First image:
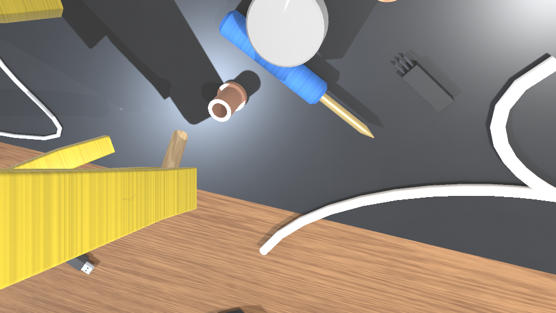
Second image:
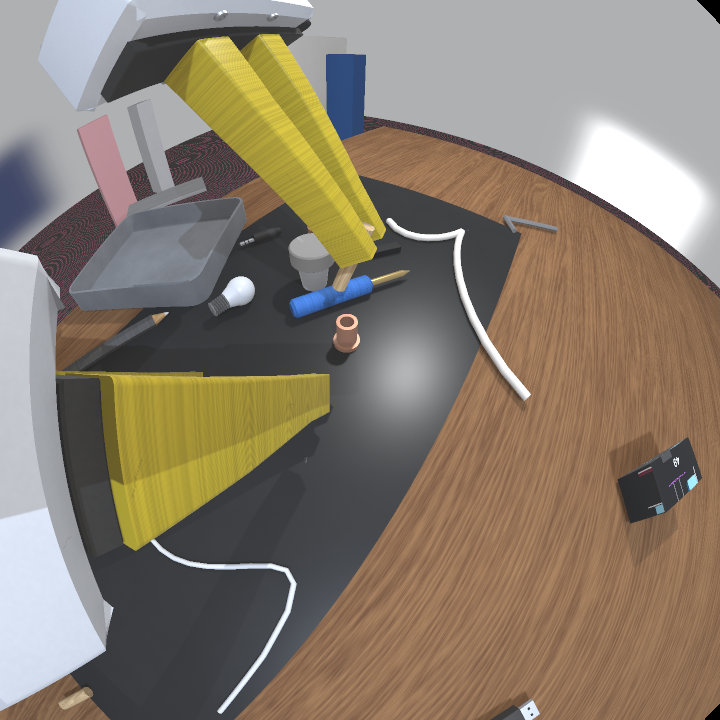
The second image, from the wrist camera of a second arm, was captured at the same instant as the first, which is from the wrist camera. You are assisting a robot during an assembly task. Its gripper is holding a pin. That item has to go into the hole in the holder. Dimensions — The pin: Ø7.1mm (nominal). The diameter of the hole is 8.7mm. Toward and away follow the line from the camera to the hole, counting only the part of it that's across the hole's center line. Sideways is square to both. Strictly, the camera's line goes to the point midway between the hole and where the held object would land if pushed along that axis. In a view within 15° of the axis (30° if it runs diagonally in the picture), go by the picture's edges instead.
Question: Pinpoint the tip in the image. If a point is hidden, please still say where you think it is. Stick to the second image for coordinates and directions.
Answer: [338, 286]

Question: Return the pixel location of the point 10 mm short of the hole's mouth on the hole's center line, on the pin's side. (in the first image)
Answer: [212, 119]

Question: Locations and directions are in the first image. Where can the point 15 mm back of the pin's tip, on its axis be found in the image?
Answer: [172, 160]

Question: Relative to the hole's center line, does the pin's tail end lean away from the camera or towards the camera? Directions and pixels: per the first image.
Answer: away

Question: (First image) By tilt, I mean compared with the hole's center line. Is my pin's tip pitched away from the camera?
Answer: No.

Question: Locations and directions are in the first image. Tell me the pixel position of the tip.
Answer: [180, 135]

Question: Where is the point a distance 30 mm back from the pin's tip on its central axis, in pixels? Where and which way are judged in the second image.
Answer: [360, 240]

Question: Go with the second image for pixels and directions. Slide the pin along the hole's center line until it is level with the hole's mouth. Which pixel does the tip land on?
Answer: [339, 326]

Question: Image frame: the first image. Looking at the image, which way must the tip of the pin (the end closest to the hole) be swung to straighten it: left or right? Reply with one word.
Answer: right

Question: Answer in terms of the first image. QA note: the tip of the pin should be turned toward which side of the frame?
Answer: Right

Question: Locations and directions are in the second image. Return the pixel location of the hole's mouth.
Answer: [347, 321]

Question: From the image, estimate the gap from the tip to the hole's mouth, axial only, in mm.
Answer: 32.1 mm

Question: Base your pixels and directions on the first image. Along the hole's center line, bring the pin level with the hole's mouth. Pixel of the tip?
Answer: [208, 105]

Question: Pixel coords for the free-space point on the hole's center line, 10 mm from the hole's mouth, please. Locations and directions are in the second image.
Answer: [347, 310]

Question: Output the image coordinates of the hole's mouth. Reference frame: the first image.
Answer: [219, 110]
